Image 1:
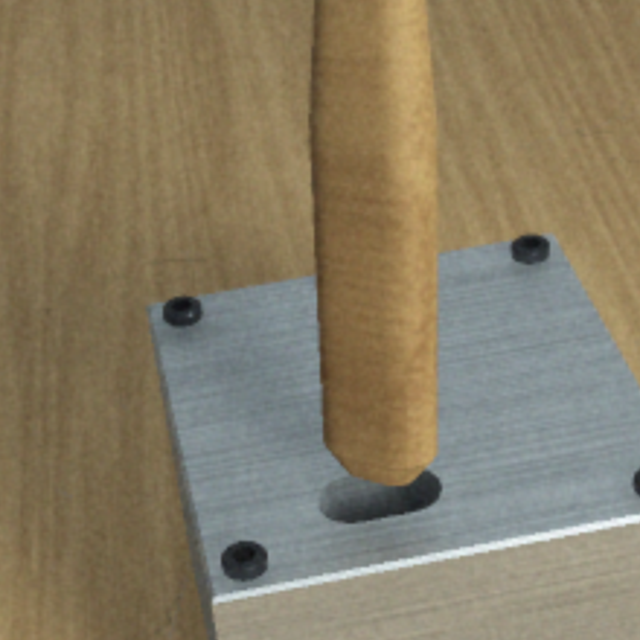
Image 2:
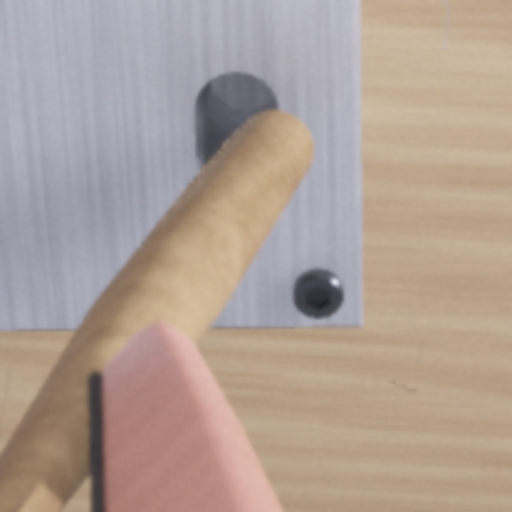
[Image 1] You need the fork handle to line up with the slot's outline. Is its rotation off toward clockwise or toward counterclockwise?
It's off toward clockwise.
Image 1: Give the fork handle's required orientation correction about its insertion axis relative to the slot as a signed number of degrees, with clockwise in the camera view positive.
-43°
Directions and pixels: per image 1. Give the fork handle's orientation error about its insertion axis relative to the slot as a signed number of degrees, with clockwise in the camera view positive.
43°
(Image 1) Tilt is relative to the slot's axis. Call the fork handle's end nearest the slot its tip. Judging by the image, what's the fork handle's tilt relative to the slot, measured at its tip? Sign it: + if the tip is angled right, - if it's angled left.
-2°
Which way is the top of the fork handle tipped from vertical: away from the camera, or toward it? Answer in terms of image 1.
away
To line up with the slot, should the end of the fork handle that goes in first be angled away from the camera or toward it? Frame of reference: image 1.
away
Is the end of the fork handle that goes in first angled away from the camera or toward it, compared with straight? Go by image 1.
toward
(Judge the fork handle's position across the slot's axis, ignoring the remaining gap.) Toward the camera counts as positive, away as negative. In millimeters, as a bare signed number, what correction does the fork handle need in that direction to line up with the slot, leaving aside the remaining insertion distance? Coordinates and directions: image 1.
-2.9
